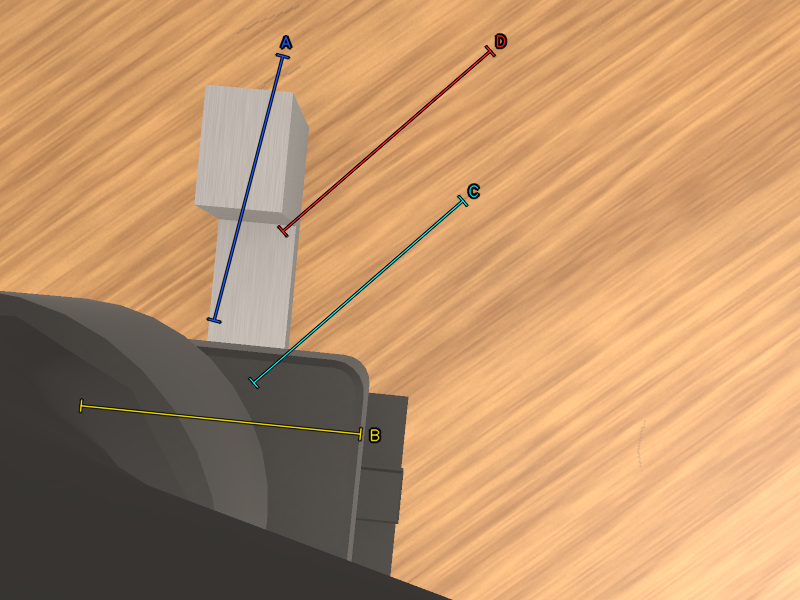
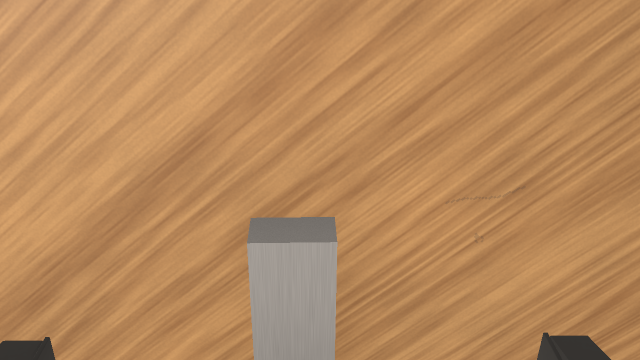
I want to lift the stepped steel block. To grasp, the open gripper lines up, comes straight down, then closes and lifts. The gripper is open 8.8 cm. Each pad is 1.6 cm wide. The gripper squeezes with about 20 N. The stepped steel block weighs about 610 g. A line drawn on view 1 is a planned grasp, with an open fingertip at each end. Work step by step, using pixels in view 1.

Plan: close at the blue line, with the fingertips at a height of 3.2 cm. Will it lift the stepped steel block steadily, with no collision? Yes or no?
Open fingertips: (214, 320) and (282, 56)
Way in: clear.
The fingers overlap it by 3.0 cm from their tips.
Width at the pads: 3.8 cm
Once gripped, the pads press on it about 5° from head-on.
Weight: about 610 g
Center of mass: (255, 199), 1.1 cm horizontally from the middle of where it's gripped
The pads can hold that.
Answer: Yes
